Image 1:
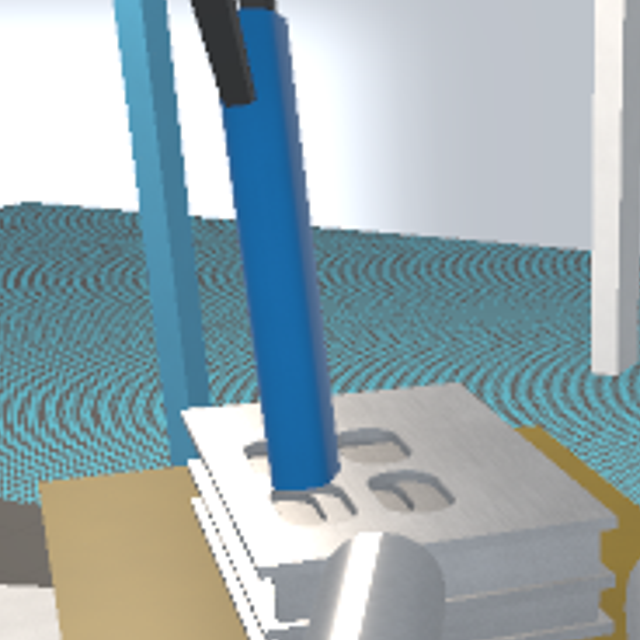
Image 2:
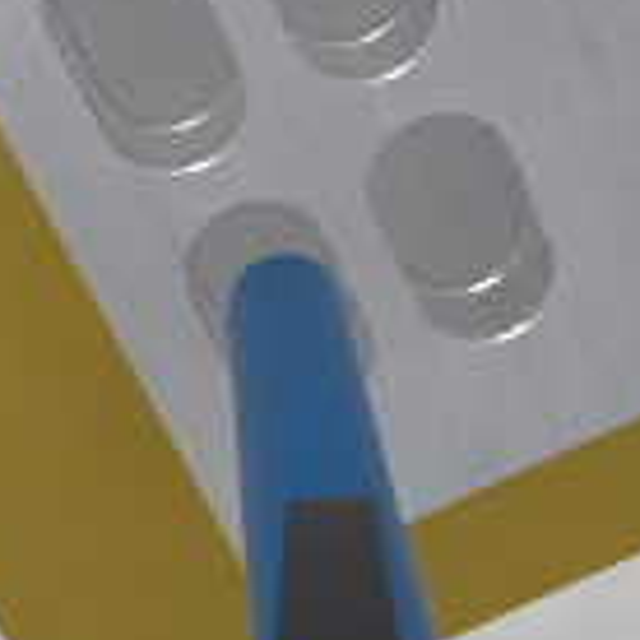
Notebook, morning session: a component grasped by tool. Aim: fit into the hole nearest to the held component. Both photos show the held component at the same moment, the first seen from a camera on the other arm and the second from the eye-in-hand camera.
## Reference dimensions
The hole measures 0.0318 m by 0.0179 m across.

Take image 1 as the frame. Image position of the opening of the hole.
[312, 503]

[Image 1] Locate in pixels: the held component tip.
[307, 478]

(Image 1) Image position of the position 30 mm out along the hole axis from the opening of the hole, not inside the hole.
[303, 384]

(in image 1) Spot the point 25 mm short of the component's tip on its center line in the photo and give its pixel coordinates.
[294, 374]

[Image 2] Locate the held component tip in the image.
[289, 363]

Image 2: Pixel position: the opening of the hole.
[282, 316]

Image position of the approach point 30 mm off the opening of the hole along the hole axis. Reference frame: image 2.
[316, 429]

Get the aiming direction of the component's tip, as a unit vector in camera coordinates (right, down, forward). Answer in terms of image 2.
[-0.03, -0.28, 0.96]

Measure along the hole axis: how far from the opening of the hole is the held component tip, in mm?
8 mm

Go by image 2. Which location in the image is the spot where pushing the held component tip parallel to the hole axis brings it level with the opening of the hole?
[281, 337]

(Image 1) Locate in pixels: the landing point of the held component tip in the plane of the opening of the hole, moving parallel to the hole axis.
[309, 507]

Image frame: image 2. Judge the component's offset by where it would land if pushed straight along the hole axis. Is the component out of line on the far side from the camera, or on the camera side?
On the far side from the camera, 3 mm.

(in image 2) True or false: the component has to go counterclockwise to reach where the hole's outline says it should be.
True.

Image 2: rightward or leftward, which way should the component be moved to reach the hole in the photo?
rightward

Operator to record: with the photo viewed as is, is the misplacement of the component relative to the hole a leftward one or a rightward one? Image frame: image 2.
Leftward

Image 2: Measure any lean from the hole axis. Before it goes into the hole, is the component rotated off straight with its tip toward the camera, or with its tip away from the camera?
It's rotated with its tip away from the camera.

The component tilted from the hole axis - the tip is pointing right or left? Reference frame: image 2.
right

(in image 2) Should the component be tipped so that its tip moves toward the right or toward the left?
Its tip should move toward the left.

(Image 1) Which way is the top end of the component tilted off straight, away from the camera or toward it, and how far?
Away from the camera, 8 degrees

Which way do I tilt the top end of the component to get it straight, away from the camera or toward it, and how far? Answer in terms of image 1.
Toward the camera, 8 degrees
